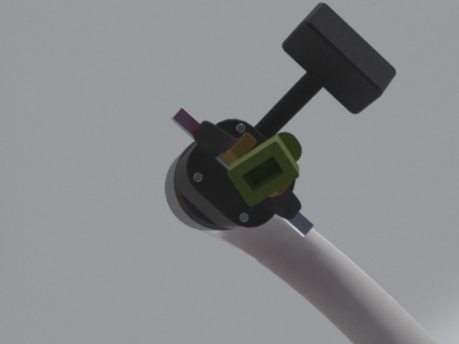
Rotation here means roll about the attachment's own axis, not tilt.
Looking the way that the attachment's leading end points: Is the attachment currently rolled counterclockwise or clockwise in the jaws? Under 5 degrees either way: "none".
Counterclockwise
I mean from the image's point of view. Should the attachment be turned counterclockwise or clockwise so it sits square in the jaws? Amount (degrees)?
15 degrees counterclockwise
